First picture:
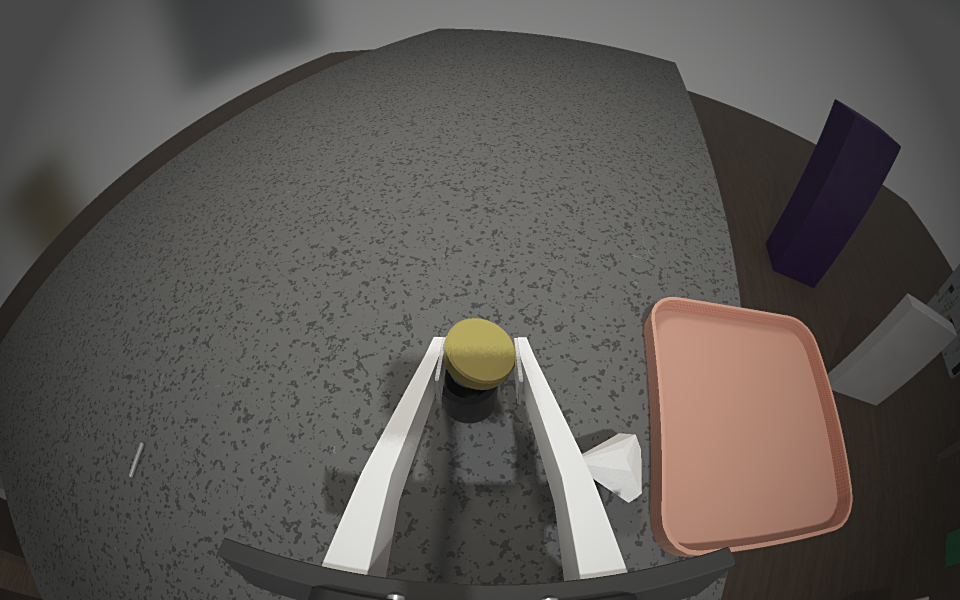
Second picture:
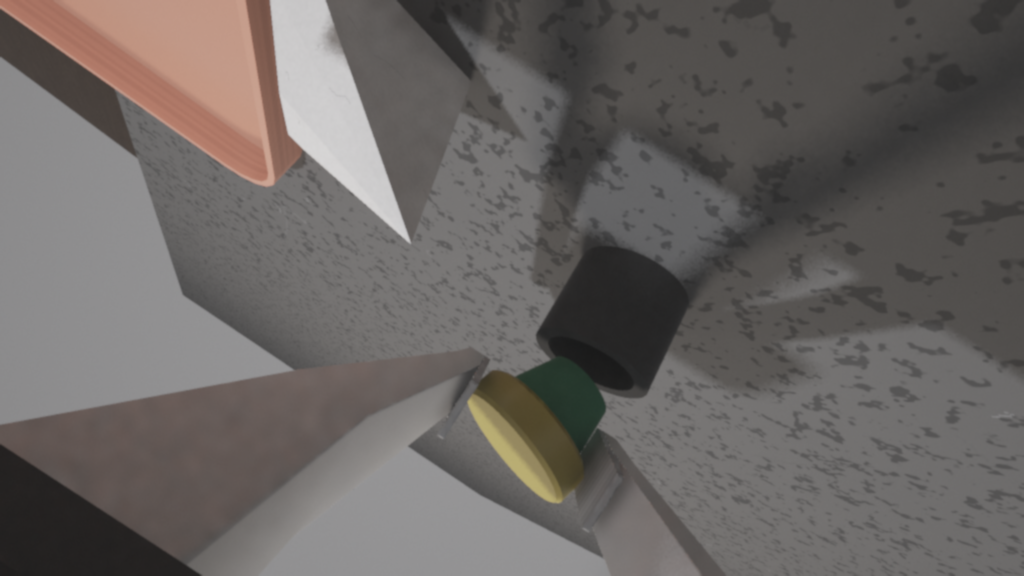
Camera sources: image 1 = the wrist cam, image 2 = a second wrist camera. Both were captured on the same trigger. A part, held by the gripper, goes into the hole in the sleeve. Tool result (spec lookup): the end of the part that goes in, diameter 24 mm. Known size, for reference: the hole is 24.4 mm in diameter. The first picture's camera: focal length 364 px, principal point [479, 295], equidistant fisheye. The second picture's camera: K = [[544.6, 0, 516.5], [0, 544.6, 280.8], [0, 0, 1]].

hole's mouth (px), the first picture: [467, 376]
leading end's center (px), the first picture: [467, 370]
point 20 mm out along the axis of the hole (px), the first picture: [466, 356]
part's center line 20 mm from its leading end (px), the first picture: [480, 352]
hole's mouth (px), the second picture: [589, 364]
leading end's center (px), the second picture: [579, 385]
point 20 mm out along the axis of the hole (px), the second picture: [553, 432]
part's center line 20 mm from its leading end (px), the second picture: [520, 437]
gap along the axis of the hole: 6 mm
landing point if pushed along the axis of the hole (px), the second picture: [590, 364]
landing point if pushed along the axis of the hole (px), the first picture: [467, 376]

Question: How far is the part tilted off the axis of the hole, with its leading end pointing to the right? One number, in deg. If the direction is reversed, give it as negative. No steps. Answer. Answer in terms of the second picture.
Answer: +18.7

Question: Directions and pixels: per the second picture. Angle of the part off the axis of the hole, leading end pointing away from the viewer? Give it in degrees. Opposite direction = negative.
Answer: +5.2

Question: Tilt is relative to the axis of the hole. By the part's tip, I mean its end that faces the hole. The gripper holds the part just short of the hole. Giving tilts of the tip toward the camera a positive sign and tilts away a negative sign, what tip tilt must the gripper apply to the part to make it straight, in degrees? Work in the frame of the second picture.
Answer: +5.2°
